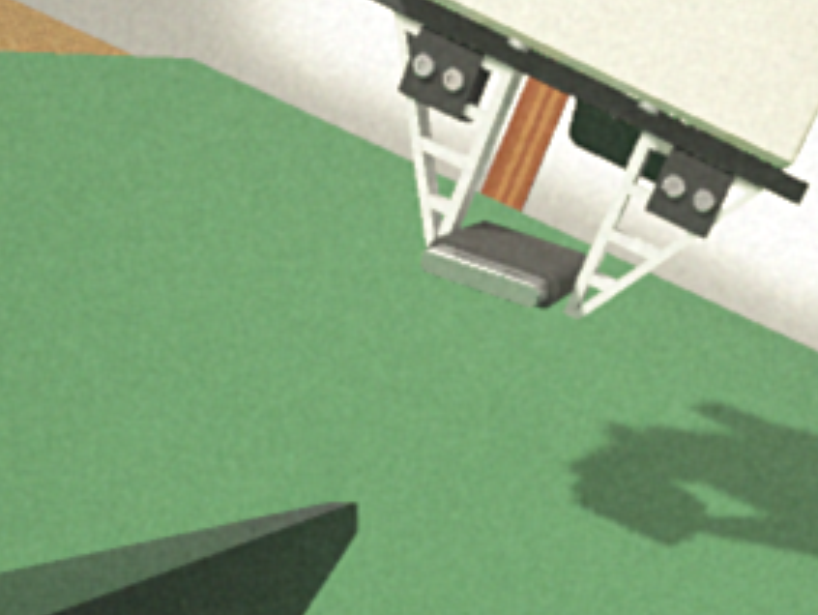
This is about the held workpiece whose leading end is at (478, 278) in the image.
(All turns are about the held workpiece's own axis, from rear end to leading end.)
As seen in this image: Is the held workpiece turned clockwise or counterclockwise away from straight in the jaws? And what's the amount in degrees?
8 deg counterclockwise
